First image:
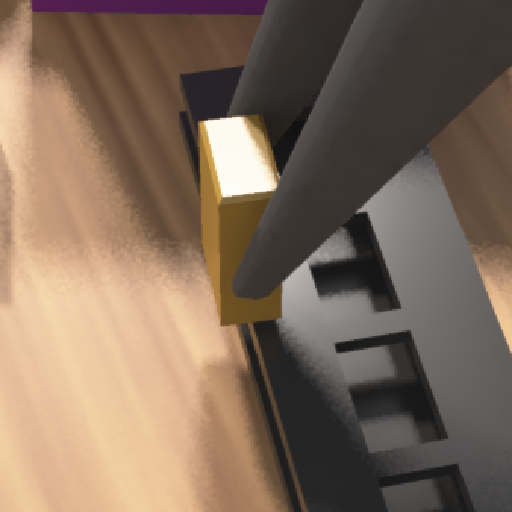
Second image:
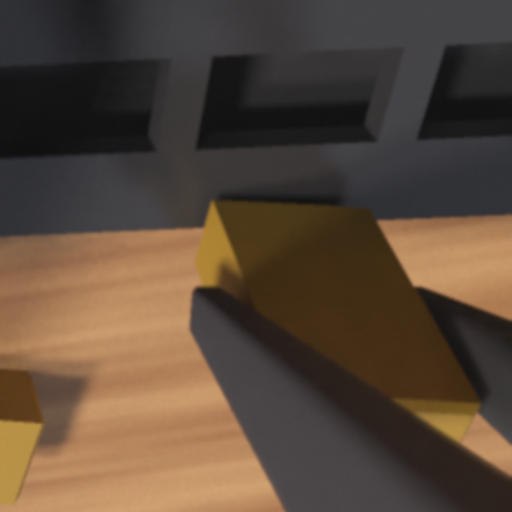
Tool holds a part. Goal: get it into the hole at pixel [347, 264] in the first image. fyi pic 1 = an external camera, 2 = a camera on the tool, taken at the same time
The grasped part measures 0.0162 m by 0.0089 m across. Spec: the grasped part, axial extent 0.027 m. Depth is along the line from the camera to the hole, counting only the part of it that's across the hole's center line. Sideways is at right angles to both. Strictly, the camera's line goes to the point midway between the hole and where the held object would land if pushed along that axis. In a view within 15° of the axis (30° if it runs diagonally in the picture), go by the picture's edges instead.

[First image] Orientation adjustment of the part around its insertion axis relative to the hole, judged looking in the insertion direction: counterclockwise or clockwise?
counterclockwise
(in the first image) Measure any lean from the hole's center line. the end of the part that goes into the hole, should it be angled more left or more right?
left
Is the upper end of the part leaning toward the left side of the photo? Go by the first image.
Yes
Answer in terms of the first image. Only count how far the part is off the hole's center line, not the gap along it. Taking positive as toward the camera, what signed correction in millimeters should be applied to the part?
-6.3 mm
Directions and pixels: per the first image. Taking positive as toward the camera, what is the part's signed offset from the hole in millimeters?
+6.3 mm
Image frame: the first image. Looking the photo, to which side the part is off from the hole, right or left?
Left
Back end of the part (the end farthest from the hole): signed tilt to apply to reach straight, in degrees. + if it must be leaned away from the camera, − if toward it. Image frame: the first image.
-3.7°
